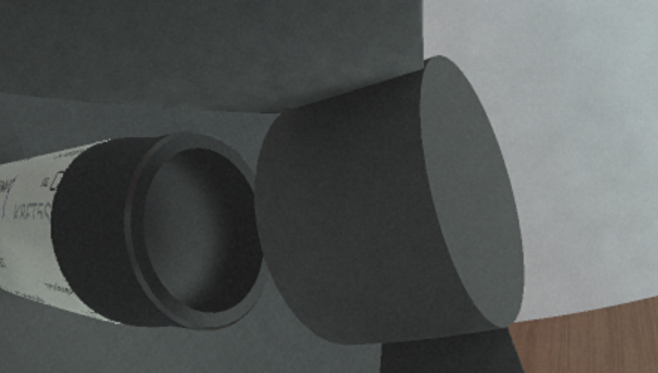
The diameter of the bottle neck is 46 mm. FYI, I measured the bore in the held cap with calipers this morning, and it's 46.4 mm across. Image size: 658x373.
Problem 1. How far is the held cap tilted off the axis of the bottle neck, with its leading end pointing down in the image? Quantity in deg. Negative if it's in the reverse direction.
4

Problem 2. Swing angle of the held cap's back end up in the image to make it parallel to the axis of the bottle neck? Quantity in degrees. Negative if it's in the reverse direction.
-4

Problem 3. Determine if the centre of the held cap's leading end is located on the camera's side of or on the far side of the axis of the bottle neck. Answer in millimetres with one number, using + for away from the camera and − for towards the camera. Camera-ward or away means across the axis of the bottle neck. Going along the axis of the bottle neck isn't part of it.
4

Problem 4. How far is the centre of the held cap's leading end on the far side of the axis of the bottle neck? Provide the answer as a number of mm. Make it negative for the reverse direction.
4

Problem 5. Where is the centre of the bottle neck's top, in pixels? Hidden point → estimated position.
(210, 230)

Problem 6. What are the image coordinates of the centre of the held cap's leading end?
(338, 221)

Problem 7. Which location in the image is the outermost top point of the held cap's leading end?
(317, 103)

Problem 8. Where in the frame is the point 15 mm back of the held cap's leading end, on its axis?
(407, 206)

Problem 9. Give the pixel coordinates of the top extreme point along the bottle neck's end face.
(202, 134)

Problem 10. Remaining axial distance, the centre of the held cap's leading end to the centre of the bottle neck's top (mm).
32 mm

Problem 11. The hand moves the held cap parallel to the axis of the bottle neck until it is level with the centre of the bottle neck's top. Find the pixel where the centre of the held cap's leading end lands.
(221, 231)

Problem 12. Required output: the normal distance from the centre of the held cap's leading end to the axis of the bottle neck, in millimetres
4
